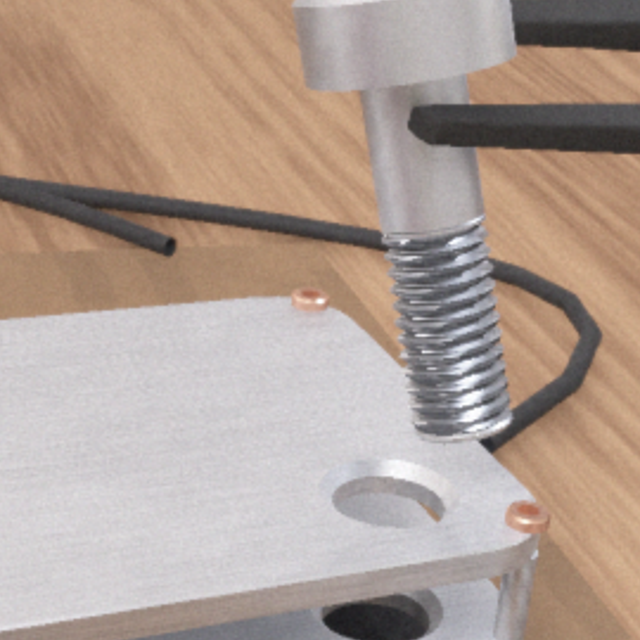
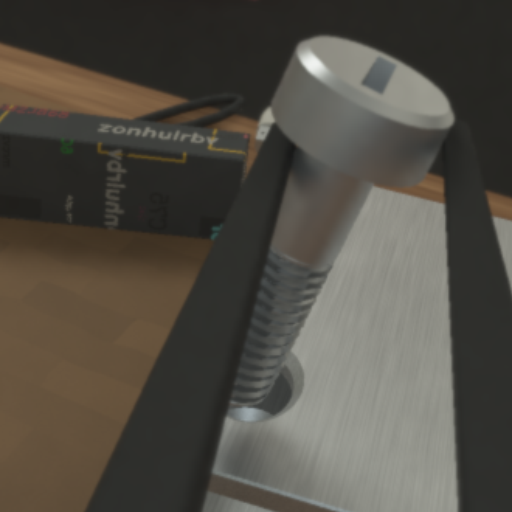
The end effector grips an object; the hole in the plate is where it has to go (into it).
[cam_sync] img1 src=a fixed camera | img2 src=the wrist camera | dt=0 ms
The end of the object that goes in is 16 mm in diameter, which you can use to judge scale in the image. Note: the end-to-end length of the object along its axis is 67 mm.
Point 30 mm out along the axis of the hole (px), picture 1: [411, 313]

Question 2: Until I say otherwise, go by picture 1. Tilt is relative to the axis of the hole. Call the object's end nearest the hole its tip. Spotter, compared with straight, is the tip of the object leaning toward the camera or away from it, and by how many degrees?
Toward the camera, 8°

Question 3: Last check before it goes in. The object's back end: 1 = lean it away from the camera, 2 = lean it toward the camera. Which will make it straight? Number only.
2
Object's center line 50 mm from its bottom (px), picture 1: [414, 99]
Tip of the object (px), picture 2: [232, 375]
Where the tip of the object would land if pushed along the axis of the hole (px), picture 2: [227, 416]

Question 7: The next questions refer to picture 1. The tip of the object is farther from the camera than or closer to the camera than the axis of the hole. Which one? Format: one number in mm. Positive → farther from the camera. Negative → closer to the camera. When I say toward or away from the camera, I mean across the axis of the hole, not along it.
3.9

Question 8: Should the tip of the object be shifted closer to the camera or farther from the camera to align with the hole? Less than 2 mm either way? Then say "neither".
Closer
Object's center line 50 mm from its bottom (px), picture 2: [339, 156]
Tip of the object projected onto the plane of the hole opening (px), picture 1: [454, 488]

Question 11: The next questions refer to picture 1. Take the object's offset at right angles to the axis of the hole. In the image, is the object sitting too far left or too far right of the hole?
Right

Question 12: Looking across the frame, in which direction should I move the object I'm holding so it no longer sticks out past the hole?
To the left.
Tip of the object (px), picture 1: [463, 427]
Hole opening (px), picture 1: [390, 492]

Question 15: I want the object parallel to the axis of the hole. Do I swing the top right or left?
Right

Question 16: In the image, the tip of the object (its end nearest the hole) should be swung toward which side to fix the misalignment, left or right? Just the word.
left
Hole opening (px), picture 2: [253, 377]
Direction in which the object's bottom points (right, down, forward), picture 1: [0.15, 0.92, 0.35]
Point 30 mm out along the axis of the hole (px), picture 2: [269, 261]
